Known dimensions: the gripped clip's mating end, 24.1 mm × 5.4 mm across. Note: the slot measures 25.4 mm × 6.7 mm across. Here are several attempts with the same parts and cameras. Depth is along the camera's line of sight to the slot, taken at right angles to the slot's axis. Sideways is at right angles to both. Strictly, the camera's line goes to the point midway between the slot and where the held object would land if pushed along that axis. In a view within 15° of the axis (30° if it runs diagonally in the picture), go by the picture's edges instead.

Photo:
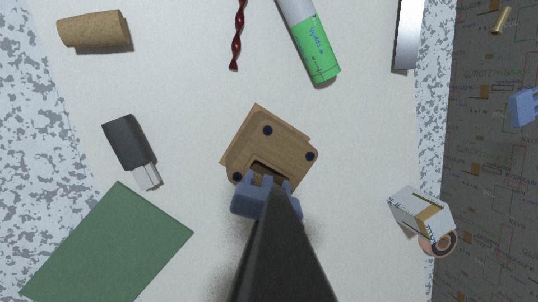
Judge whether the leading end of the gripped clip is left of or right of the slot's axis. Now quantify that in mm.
left, 3 mm
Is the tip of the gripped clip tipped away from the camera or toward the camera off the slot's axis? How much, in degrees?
away, 10.3°
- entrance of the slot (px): [270, 173]
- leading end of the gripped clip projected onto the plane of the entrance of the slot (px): [262, 169]

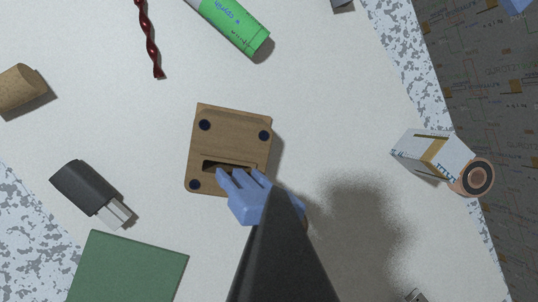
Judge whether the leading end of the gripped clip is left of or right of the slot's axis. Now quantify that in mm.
right, 5 mm
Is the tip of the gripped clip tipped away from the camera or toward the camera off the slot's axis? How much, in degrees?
toward, 7.2°
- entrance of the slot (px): [227, 169]
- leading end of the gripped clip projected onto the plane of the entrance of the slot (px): [236, 170]

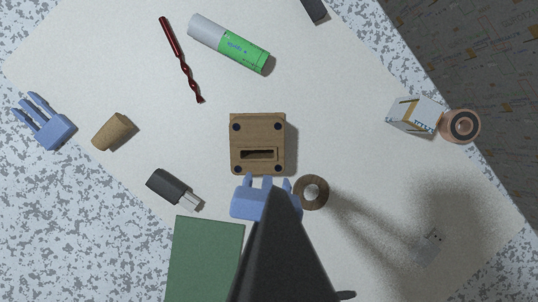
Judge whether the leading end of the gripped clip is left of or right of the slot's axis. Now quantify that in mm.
right, 5 mm
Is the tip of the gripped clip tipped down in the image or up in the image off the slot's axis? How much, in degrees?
0.0°
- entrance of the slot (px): [257, 154]
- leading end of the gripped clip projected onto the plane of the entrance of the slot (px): [264, 153]

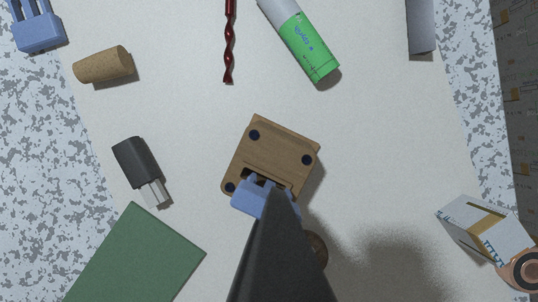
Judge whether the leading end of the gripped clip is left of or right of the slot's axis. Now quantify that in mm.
right, 4 mm
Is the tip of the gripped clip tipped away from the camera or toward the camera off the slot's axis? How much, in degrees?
away, 3.6°
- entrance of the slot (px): [263, 181]
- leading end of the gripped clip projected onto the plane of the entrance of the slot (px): [269, 184]

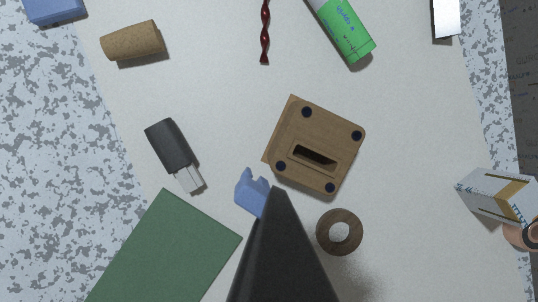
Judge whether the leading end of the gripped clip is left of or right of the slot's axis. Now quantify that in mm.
left, 31 mm
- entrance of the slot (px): [315, 158]
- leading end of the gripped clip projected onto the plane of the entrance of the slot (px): [260, 179]

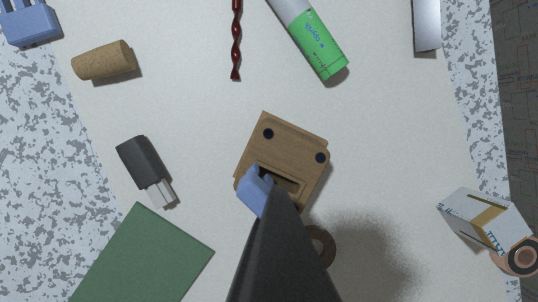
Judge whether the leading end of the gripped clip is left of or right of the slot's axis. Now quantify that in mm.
left, 6 mm
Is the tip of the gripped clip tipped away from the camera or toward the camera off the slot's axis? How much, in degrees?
away, 0.8°
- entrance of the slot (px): [277, 180]
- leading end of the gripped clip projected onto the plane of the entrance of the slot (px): [266, 178]

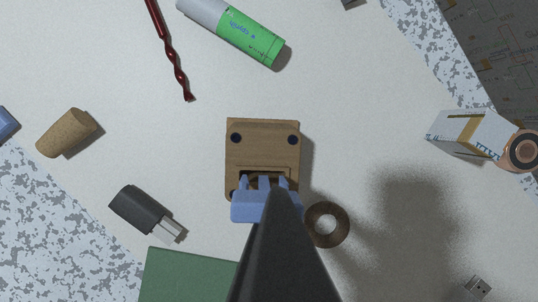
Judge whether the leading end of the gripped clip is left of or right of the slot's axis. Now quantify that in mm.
0 mm
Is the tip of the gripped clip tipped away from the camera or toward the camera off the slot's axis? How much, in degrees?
0.0°
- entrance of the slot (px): [262, 176]
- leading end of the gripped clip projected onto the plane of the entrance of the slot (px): [262, 176]

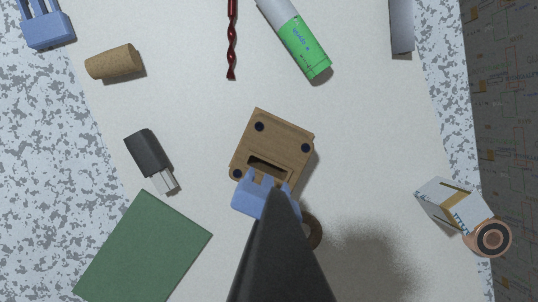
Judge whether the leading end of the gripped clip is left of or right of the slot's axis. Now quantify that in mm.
0 mm
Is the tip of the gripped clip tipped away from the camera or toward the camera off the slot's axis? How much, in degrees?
0.0°
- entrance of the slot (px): [267, 167]
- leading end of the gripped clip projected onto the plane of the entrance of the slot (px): [267, 167]
